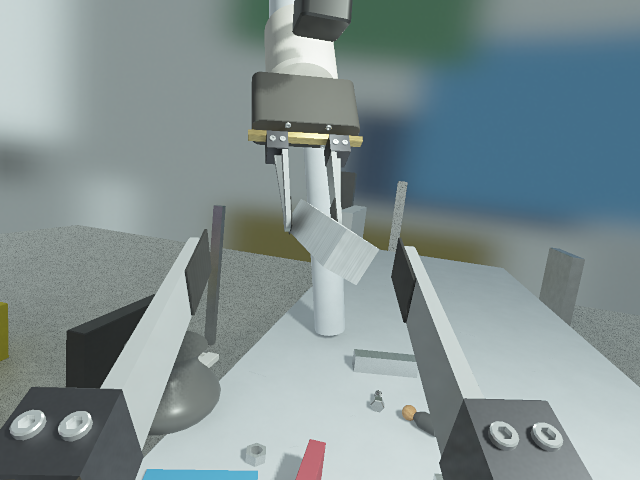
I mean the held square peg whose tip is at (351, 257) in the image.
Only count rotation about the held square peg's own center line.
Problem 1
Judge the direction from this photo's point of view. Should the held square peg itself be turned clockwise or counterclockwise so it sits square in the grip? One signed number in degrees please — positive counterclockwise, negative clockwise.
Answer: 30

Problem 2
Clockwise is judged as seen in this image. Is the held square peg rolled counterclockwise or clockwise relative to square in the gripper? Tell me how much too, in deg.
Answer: clockwise, 30°

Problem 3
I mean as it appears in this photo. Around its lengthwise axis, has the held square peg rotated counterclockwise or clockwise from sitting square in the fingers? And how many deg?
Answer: clockwise, 30°

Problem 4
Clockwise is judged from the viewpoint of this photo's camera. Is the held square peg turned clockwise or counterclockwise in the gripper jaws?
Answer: clockwise
